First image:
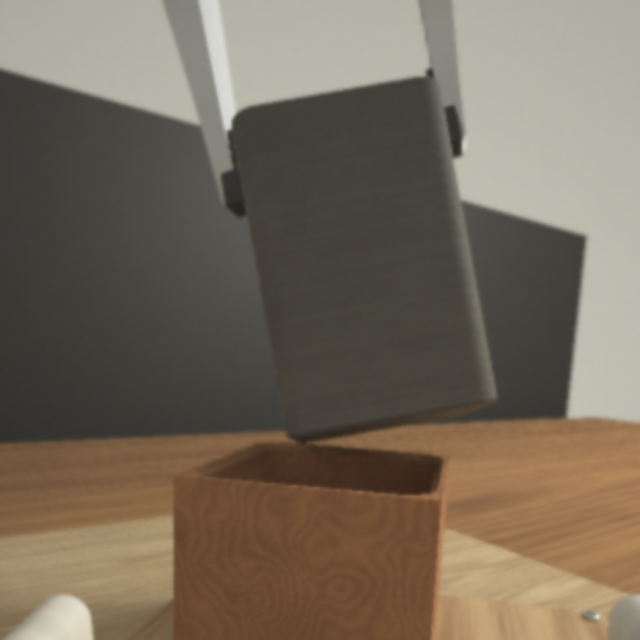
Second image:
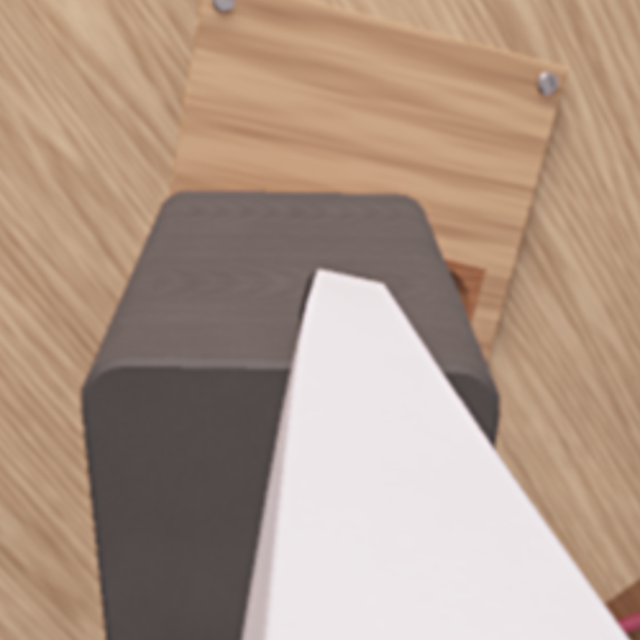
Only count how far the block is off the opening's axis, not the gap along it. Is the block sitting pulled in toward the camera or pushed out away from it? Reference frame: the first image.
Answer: Pushed out away from the camera, 11.6 mm.
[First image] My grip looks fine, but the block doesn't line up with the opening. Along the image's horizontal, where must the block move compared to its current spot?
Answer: To the left of it.
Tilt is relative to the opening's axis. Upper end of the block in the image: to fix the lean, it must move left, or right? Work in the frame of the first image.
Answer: right
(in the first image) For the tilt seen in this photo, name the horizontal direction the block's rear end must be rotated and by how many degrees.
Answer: Right, 13°
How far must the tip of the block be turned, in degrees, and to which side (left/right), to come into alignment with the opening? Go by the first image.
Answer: 13 degrees, left
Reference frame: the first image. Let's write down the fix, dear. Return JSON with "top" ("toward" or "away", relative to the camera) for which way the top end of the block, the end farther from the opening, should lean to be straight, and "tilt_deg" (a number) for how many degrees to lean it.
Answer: {"top": "toward", "tilt_deg": 10}
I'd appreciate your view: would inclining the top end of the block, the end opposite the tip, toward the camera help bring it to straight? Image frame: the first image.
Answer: Yes
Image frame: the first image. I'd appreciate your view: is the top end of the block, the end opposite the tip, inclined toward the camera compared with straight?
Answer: No
